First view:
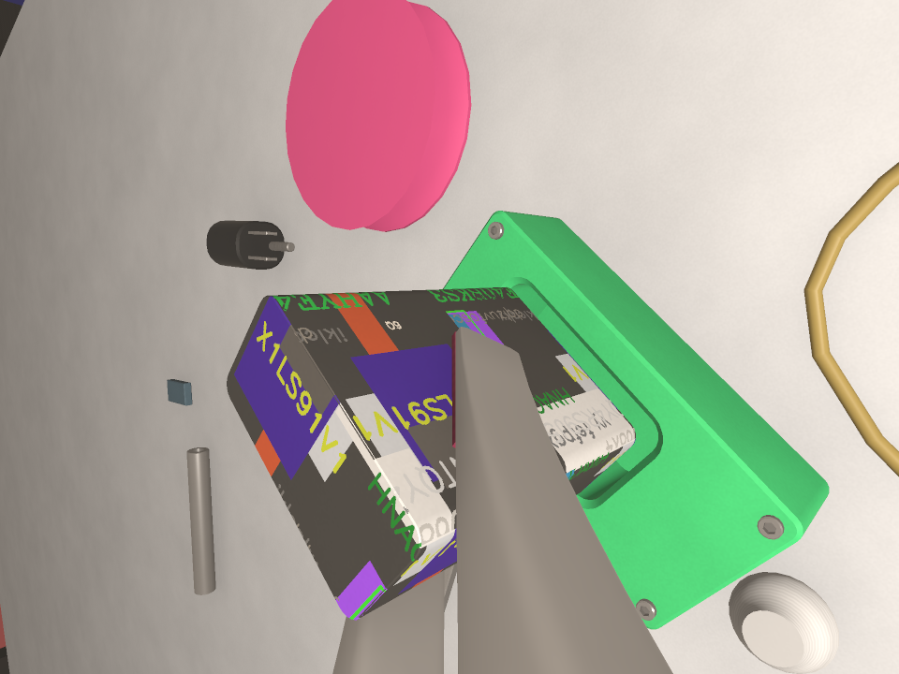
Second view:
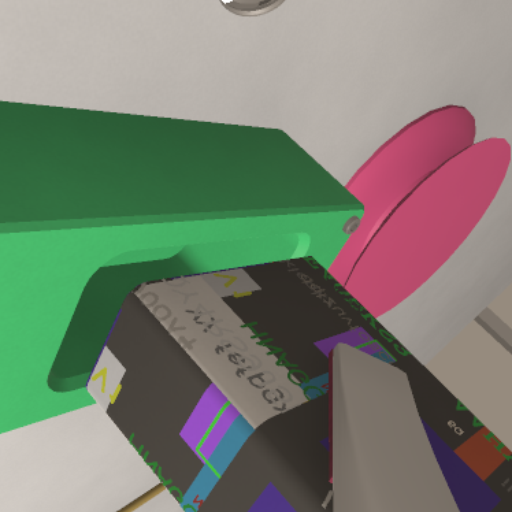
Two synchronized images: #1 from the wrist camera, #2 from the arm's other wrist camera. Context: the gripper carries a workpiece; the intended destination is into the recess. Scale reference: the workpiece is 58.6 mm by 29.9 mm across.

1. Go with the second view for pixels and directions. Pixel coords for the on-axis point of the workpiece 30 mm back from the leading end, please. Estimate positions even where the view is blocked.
[299, 412]
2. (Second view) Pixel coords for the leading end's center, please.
[211, 317]
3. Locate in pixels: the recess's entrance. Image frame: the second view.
[194, 306]
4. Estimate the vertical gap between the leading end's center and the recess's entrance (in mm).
4.2 mm
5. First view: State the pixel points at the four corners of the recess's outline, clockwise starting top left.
[516, 275], [665, 439], [583, 510], [460, 351]
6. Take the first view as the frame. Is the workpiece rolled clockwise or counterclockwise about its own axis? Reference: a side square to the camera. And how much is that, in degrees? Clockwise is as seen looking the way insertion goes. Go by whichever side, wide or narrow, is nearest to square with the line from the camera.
counterclockwise, 28°
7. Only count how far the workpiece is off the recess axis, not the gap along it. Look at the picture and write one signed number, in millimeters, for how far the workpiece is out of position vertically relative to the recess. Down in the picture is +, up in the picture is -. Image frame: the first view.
-1.4 mm
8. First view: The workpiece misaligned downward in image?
No
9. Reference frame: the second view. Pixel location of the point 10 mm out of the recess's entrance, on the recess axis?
[222, 336]
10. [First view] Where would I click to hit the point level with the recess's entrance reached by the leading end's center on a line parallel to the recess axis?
[545, 385]
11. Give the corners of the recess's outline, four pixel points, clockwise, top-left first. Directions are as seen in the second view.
[104, 261], [311, 237], [251, 334], [49, 391]
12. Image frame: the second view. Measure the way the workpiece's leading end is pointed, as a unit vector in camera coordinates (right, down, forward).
[-0.67, -0.69, 0.28]
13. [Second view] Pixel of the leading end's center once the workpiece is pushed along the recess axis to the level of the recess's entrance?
[200, 304]
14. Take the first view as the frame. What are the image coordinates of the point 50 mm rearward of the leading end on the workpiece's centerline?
[415, 421]
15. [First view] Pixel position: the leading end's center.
[537, 387]
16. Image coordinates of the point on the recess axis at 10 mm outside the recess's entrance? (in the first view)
[530, 395]
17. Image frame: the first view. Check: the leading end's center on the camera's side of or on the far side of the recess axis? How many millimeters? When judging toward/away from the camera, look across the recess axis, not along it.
far side, 0.9 mm
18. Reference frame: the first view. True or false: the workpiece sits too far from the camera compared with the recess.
True
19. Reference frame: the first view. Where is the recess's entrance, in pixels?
[549, 389]
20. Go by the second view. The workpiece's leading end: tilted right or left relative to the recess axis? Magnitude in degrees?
0°
